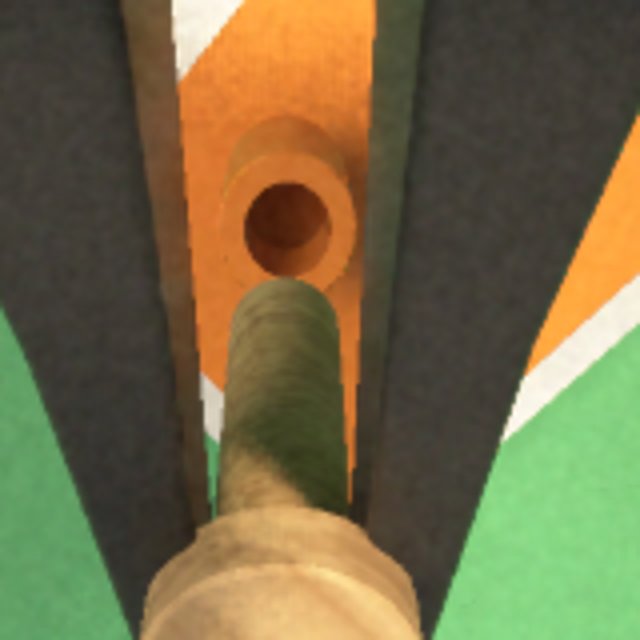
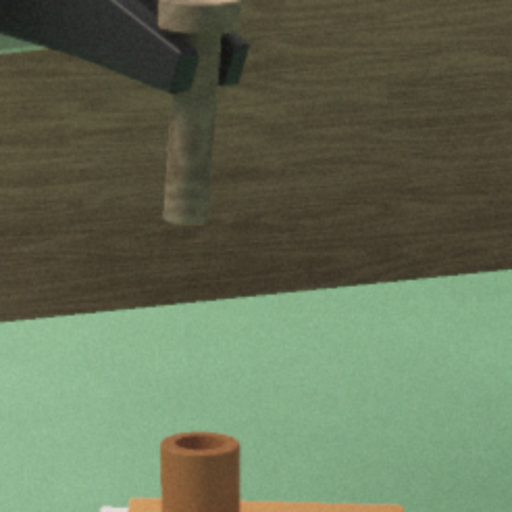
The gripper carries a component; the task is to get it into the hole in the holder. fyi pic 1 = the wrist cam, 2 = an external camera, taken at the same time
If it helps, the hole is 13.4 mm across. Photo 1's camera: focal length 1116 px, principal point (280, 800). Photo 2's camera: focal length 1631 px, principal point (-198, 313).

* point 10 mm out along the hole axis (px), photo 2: (199, 407)
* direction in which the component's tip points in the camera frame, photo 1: [0.01, -0.72, 0.69]
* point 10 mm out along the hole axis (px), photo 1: (288, 247)
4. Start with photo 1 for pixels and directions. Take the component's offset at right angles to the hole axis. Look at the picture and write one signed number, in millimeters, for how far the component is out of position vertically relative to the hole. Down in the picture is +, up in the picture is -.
-3 mm
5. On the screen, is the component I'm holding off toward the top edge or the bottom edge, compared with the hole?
top
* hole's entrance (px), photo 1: (287, 231)
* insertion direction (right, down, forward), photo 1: [-0.01, -0.63, 0.78]
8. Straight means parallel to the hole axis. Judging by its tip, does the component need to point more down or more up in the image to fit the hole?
down
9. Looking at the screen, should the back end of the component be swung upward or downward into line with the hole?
upward
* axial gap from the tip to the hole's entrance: 62 mm
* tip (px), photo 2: (185, 220)
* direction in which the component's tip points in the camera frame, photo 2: [0.01, 0.94, 0.33]
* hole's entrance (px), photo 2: (199, 442)
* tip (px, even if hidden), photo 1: (284, 330)
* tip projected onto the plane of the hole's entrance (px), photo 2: (188, 440)
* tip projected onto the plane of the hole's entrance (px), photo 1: (280, 207)
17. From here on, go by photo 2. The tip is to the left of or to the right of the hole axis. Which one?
left
